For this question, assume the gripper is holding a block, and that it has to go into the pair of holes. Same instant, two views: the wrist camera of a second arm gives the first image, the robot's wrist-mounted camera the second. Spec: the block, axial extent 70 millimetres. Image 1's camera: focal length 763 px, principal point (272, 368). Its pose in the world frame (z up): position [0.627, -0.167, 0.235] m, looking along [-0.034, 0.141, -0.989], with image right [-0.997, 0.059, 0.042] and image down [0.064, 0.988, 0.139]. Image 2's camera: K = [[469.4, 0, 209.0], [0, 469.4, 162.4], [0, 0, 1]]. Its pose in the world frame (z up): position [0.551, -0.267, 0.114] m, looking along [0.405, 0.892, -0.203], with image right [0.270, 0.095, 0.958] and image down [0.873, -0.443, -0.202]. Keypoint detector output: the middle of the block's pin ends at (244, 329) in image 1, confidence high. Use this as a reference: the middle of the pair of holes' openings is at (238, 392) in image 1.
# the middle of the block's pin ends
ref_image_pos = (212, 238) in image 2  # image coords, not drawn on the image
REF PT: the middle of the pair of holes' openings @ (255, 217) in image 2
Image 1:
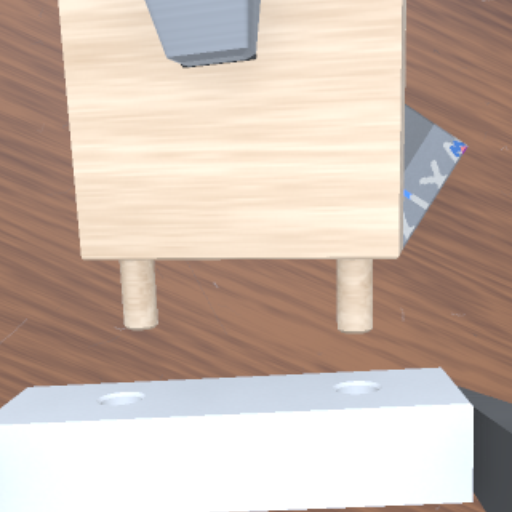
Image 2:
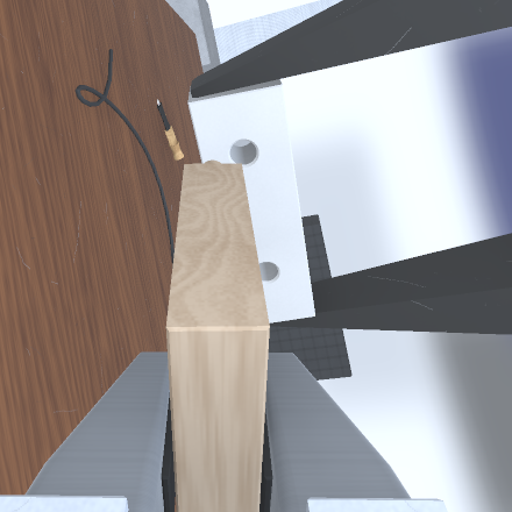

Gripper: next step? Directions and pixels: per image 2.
Turn the block 11° anticlockwise, as seen from its back end. Shift the block 13.4 mm to the right. Then push it straight in.
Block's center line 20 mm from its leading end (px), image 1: (241, 227)
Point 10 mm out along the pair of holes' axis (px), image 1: (234, 340)
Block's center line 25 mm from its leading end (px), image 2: (214, 294)
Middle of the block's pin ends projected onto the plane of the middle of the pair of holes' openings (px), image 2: (212, 221)
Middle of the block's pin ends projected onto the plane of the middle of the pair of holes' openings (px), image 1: (247, 375)
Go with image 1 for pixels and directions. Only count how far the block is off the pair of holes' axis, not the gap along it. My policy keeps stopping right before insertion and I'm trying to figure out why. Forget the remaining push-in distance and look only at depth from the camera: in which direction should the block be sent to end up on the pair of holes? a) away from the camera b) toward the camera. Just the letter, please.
b
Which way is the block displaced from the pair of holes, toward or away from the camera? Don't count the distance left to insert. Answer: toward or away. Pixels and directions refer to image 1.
away
